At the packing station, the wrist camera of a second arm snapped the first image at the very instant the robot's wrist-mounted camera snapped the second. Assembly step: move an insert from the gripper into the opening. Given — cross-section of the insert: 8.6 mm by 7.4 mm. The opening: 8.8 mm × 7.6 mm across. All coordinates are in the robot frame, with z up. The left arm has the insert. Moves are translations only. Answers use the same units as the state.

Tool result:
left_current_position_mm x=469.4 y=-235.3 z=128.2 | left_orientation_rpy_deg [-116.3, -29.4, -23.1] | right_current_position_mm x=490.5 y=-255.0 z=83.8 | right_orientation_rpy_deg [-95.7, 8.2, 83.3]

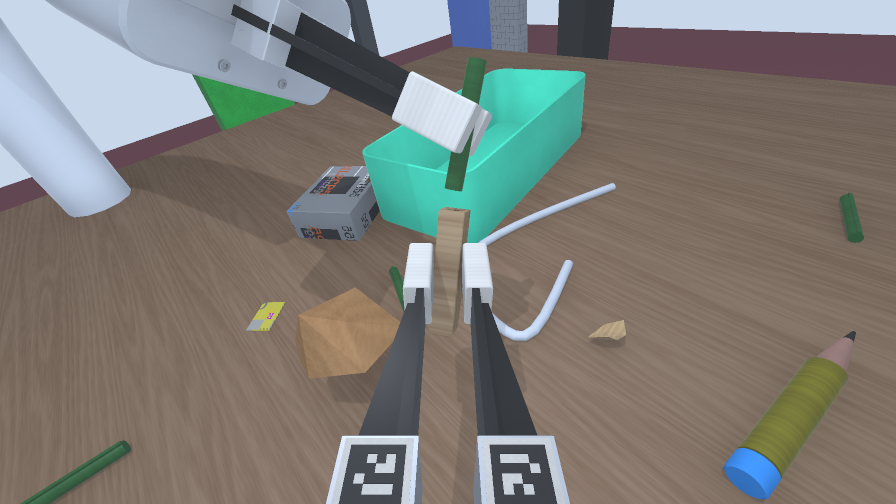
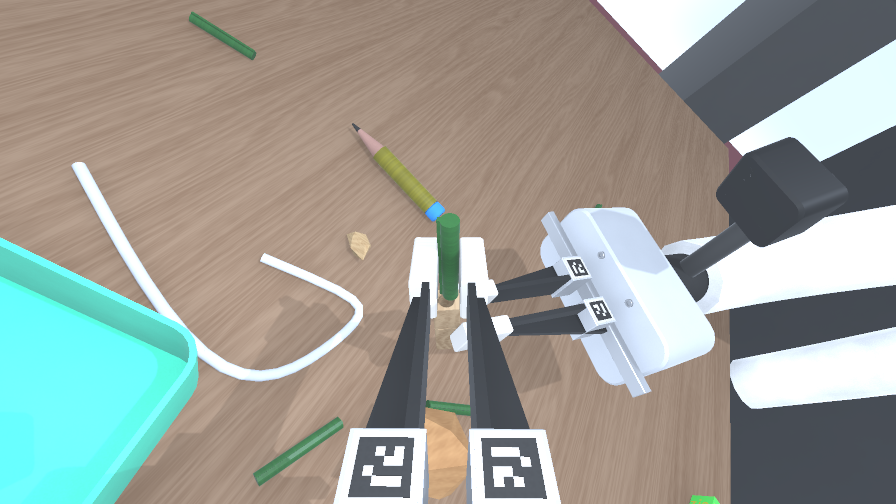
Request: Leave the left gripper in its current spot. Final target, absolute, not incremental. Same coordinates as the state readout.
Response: x=469.4 y=-235.3 z=128.2
